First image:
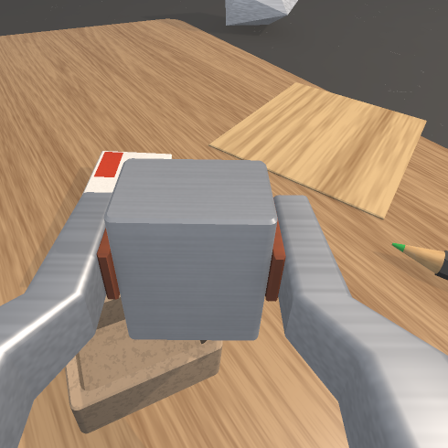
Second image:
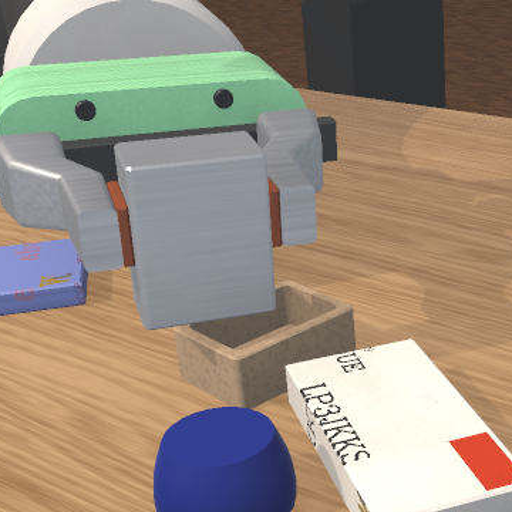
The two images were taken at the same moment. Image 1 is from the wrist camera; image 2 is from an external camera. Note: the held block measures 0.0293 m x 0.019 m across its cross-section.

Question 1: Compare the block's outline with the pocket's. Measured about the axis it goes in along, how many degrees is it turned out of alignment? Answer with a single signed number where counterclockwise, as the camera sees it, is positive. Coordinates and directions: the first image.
-25 degrees

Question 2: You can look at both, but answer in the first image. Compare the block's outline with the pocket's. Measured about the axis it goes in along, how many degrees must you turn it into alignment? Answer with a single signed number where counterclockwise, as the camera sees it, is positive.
+25 degrees

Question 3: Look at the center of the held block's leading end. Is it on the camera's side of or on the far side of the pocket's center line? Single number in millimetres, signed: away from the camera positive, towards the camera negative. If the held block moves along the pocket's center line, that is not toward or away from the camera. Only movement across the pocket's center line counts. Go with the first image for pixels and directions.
1

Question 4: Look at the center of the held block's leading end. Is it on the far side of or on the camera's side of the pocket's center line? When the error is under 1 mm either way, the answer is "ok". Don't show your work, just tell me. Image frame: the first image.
ok

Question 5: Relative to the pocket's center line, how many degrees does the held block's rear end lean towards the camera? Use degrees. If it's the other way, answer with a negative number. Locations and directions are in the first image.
-1

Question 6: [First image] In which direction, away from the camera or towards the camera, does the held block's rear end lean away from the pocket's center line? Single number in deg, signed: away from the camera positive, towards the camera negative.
1

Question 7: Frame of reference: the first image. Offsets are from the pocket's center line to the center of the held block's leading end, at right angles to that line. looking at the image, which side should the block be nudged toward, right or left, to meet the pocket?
left
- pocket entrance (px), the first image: (139, 327)
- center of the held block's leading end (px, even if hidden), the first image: (195, 304)
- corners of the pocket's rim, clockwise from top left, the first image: (69, 314), (182, 276), (211, 340), (81, 394)
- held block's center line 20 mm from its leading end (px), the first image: (194, 247)
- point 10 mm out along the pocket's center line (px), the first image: (136, 303)
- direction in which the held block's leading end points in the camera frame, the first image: [-0.02, 0.82, 0.58]
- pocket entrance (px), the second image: (264, 316)
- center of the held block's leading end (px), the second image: (204, 304)
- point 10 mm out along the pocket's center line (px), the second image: (259, 277)
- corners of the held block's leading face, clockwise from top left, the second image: (136, 297), (256, 280), (274, 311), (147, 330)
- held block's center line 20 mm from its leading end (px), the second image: (196, 222)
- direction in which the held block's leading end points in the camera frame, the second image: [-0.01, 0.89, 0.46]
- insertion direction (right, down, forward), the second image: [0.03, 0.89, 0.46]
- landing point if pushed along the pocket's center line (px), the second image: (208, 331)
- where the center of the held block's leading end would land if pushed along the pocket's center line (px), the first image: (194, 319)

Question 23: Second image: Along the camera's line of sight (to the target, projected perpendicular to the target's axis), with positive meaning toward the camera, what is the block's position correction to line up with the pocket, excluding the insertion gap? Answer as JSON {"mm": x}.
{"mm": -5}

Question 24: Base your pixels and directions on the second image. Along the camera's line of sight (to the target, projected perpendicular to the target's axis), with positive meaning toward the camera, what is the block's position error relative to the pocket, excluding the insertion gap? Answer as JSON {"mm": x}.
{"mm": 5}

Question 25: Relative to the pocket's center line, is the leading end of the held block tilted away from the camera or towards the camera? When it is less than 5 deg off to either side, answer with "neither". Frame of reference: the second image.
neither

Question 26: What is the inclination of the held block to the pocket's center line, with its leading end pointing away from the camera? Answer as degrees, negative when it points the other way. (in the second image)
1
